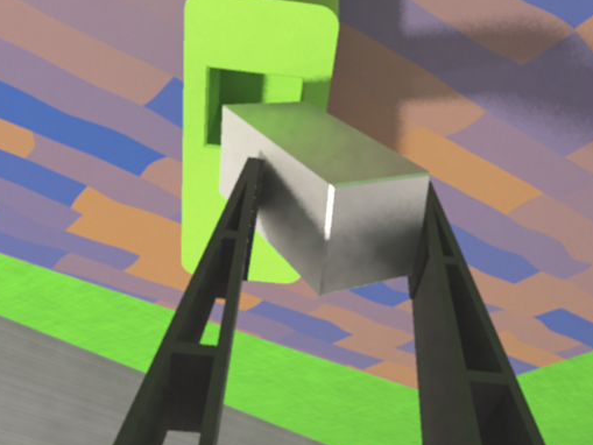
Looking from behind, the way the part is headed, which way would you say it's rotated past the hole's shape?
Clockwise.
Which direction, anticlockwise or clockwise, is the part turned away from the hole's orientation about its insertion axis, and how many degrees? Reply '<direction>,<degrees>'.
clockwise,2
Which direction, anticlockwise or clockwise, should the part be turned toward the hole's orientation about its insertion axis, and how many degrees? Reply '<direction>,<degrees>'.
anticlockwise,2
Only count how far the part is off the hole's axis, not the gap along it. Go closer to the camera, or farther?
Closer.
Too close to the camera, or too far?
Too far.
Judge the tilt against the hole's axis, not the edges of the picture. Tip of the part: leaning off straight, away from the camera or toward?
Away
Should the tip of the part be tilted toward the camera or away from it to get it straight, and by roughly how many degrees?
Toward the camera, 19°
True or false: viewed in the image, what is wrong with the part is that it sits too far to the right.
True
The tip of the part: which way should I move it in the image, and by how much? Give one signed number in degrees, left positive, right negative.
-26°
